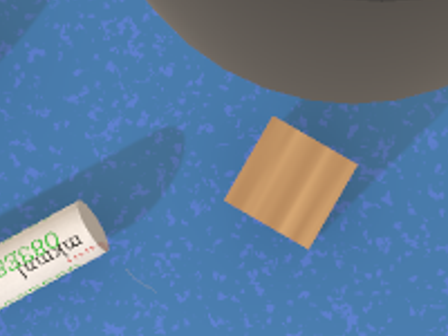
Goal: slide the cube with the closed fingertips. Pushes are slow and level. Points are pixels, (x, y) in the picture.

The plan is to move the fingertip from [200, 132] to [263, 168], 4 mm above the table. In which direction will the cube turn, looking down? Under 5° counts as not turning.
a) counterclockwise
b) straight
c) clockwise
b
